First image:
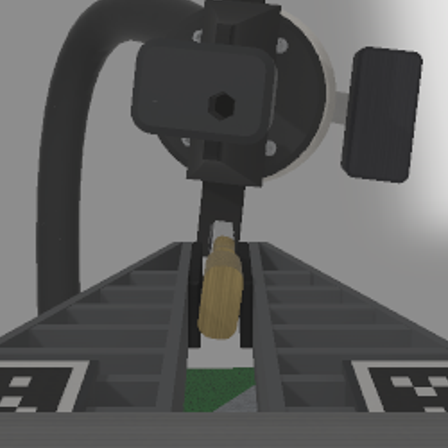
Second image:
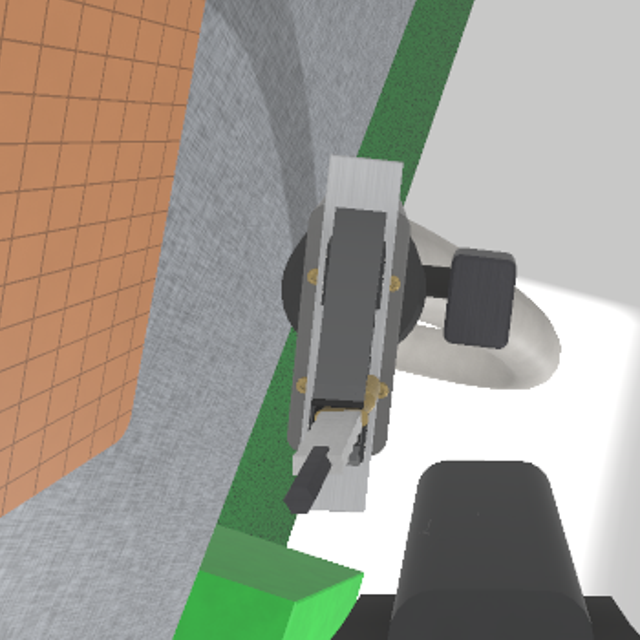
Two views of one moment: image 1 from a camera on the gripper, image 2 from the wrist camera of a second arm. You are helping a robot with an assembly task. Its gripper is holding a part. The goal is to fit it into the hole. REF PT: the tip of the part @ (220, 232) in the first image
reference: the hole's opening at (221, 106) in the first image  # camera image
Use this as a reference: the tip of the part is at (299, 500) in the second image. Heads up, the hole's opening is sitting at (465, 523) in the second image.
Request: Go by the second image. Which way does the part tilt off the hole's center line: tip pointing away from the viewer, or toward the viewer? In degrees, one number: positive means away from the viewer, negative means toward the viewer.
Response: +5.2
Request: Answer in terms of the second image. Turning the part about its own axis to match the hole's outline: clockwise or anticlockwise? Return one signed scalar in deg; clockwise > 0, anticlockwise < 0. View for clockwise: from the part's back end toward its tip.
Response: -1.9
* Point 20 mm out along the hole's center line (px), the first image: (212, 107)
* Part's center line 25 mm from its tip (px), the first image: (220, 255)
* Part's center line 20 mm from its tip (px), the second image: (324, 451)
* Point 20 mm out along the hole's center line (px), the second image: (466, 479)
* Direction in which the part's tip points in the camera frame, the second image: [-0.01, 0.08, -1.00]
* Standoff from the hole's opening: 1.5 mm
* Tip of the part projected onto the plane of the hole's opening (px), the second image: (297, 504)
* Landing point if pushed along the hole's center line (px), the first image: (221, 231)
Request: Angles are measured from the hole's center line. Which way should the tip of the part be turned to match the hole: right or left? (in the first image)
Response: Right
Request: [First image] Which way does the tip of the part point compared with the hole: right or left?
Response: Left
